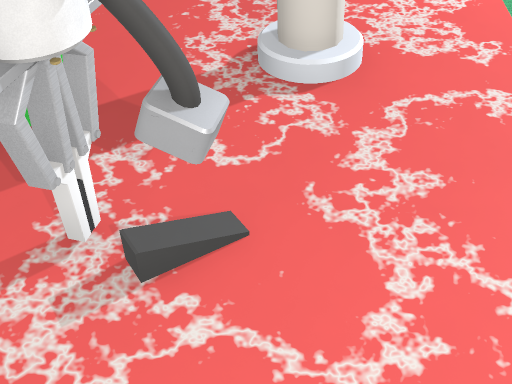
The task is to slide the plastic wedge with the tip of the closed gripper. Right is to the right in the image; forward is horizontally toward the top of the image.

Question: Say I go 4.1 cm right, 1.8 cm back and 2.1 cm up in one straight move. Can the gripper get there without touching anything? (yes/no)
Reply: no
